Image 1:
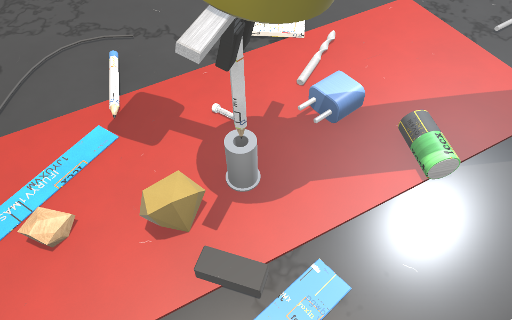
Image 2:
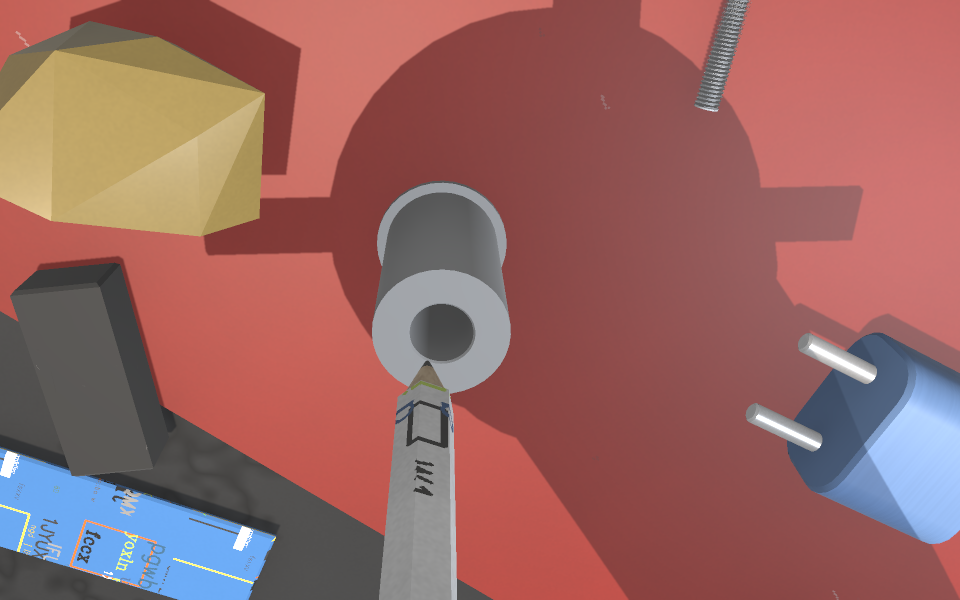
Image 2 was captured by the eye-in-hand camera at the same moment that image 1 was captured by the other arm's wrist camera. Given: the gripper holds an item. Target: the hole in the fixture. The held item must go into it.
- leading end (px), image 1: (241, 138)
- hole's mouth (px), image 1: (240, 140)
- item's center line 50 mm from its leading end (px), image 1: (237, 80)
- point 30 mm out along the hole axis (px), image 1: (238, 109)
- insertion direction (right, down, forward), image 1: [0.02, 0.62, 0.79]
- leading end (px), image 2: (427, 363)
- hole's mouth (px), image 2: (441, 333)
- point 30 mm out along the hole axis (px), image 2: (441, 433)
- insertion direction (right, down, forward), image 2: [-0.04, -0.41, 0.91]
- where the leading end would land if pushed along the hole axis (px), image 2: (428, 345)
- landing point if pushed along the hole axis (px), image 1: (241, 144)

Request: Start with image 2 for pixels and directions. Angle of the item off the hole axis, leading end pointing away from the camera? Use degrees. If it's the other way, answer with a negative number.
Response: 0

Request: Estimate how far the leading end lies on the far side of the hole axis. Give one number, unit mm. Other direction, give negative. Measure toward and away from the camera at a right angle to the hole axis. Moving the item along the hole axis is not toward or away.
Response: 2.2

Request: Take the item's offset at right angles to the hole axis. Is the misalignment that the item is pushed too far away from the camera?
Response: Yes

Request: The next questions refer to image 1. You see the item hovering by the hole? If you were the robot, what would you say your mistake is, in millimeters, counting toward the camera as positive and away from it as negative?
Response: +3.0 mm
